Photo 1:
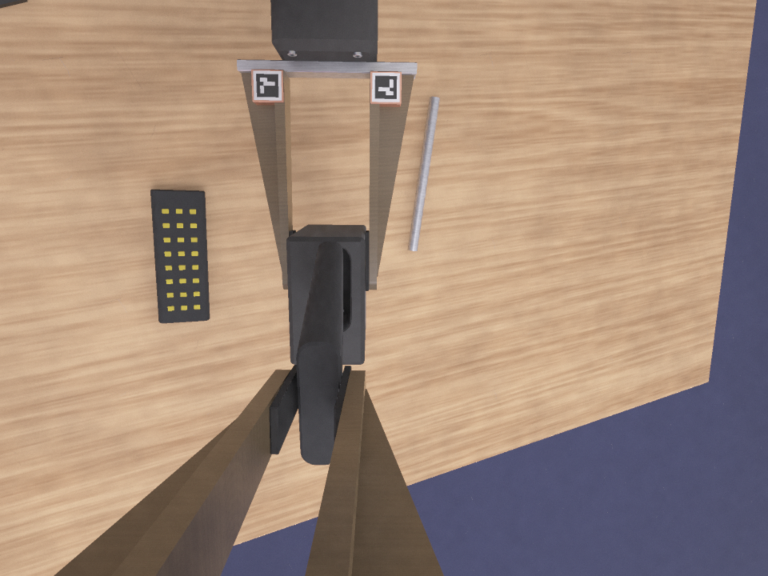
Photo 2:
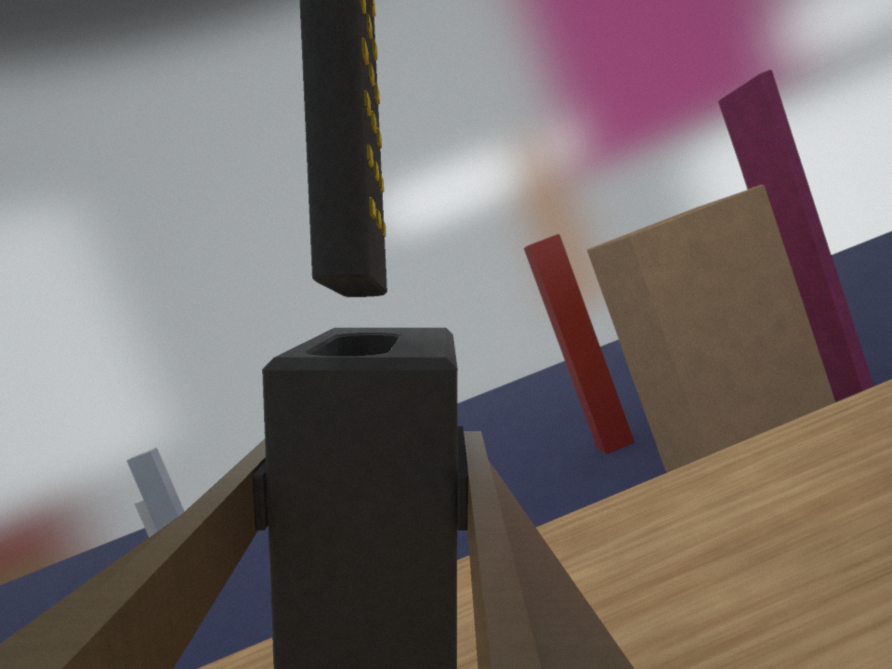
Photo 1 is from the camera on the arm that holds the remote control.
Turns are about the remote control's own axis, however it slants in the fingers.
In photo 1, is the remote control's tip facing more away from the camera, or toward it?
away
